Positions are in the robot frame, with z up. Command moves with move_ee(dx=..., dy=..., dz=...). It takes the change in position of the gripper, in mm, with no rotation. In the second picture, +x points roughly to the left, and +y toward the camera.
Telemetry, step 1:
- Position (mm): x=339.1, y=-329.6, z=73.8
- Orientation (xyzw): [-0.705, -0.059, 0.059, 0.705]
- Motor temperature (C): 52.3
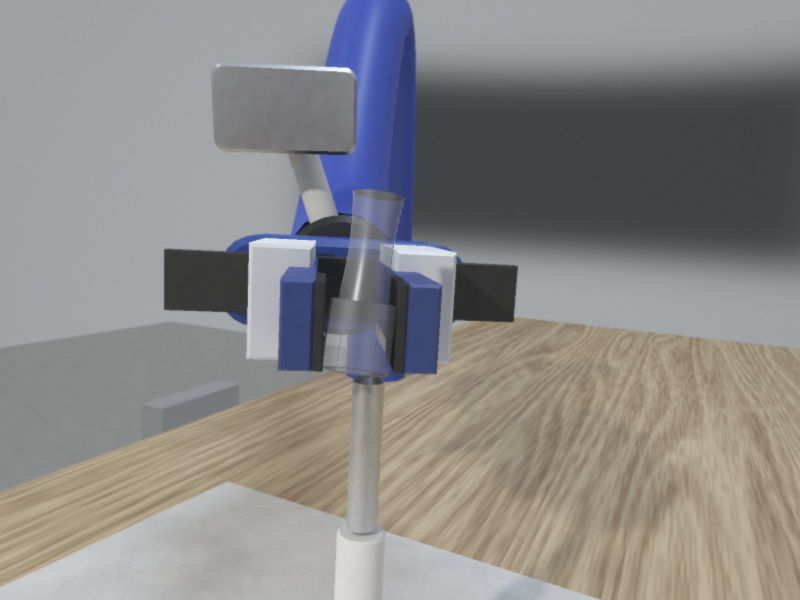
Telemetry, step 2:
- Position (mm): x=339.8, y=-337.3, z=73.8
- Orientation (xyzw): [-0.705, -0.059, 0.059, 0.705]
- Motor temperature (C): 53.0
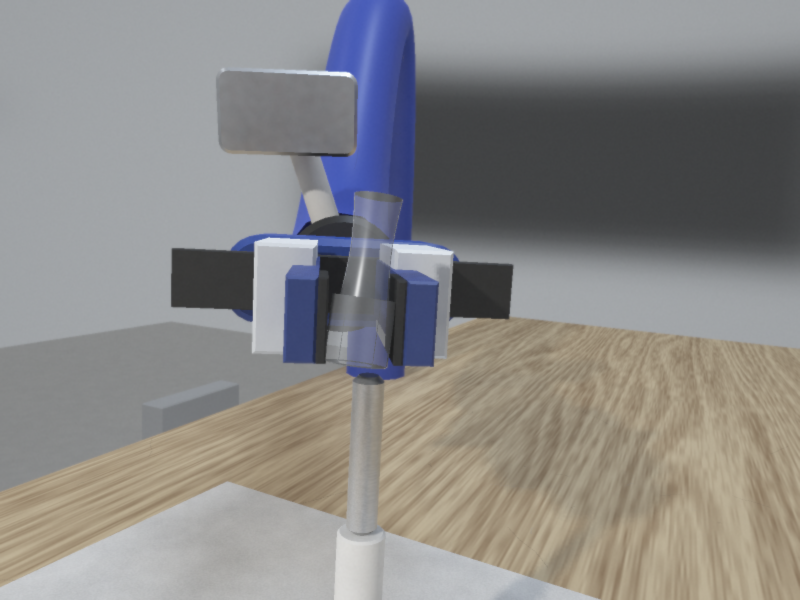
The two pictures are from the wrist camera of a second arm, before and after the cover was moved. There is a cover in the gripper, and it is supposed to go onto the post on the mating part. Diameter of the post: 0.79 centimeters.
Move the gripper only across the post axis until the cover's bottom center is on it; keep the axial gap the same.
move_ee(dx=-3.2, dy=-2.9, dz=0.0)
